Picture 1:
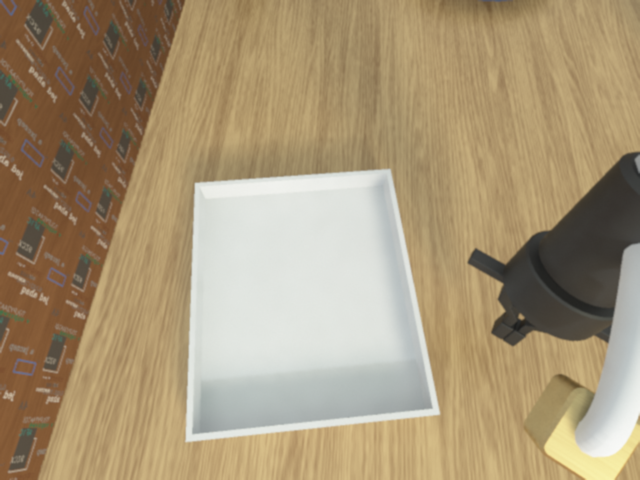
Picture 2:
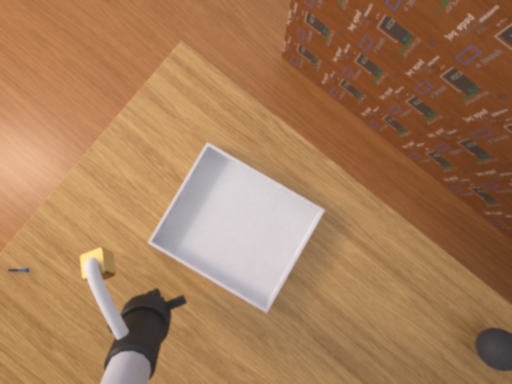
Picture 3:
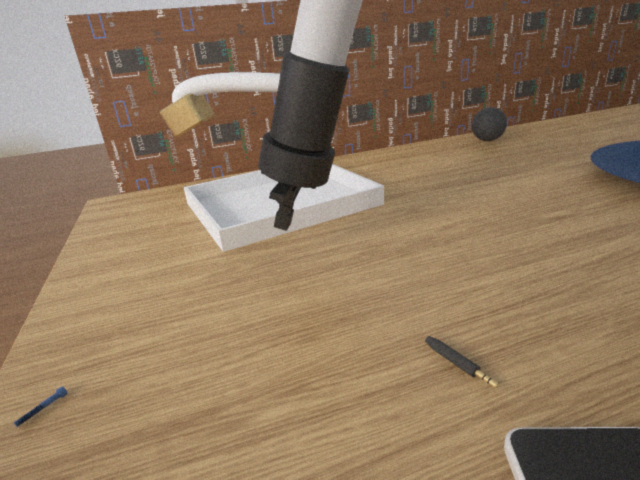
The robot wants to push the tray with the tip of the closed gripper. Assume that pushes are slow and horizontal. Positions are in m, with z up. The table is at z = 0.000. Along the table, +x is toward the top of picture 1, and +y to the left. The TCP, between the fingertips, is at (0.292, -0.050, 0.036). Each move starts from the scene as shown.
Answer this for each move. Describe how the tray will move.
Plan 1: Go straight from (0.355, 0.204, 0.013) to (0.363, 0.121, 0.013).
It slides, and turns clockwise by about 15° (seen from above).
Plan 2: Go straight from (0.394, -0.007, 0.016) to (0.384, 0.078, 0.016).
It slides, and turns counterclockwise by about 20° (seen from above).
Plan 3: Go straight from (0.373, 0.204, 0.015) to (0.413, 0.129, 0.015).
It slides, and turns clockwise by about 25° (seen from above).
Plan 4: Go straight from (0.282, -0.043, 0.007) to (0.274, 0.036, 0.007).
It slides, and turns clockwise by about 10° (seen from above).
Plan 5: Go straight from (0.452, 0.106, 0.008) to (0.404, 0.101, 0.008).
It slides along with almost no turn.
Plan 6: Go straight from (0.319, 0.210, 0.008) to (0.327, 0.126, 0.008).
It slides along with almost no turn.
